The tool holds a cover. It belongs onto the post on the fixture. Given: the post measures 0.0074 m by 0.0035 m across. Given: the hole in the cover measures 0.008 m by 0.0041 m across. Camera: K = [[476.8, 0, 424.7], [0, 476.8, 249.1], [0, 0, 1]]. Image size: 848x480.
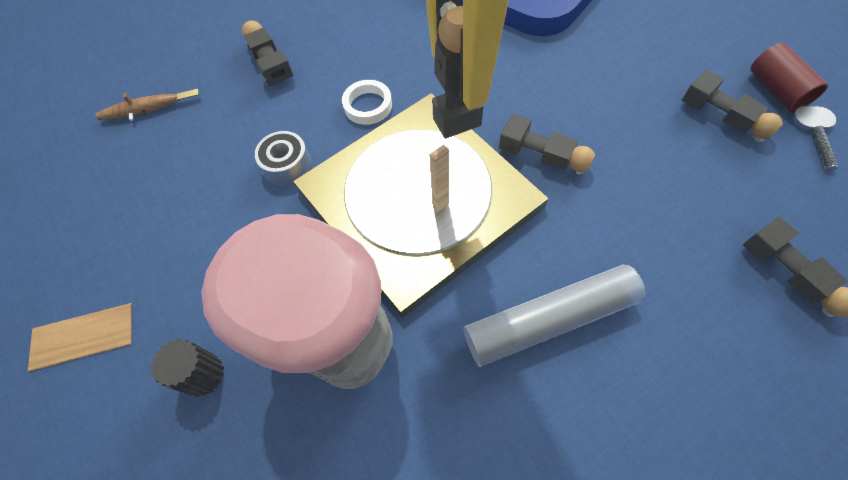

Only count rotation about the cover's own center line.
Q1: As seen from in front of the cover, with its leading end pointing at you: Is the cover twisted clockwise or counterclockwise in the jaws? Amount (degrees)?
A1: 1.6° counterclockwise
